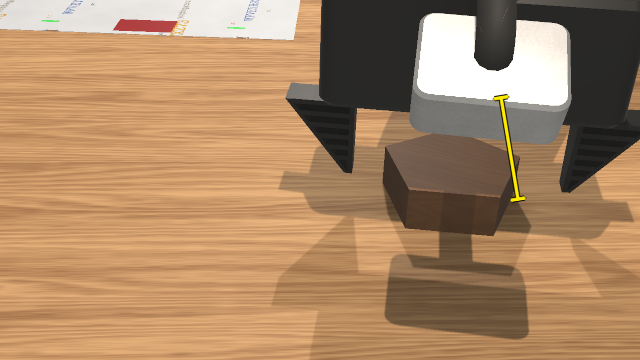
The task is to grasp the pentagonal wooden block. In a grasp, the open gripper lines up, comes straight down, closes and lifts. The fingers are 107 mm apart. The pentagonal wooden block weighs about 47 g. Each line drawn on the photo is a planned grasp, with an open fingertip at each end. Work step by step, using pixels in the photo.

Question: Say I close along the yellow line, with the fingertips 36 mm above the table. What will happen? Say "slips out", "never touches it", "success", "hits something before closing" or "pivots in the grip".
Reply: Open fingertips: (518, 199) and (501, 97)
Way in: clear.
Between the pads: nothing. They close 13 mm short of it.
Answer: never touches it
